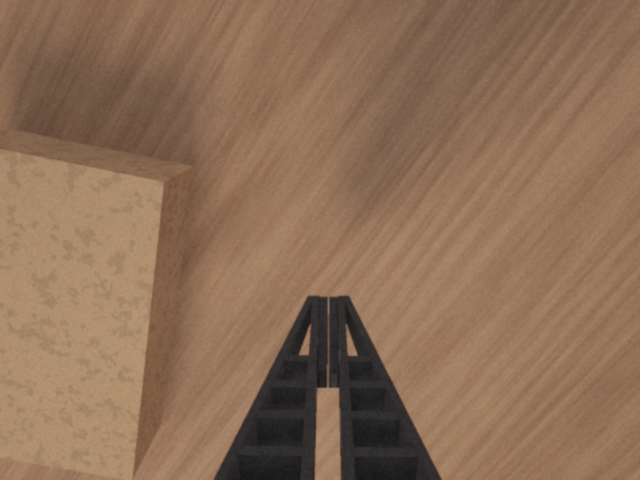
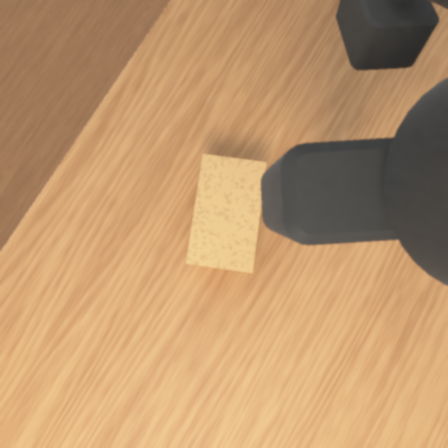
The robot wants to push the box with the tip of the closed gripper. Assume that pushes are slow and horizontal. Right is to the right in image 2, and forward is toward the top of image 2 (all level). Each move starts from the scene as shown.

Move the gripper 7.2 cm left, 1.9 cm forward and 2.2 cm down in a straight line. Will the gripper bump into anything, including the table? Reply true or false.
true

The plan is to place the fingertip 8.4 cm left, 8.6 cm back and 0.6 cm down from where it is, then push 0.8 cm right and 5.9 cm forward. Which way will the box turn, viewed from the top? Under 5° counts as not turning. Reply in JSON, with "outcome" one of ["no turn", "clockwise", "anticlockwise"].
{"outcome": "no turn"}

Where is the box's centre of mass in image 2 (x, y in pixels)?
(227, 214)
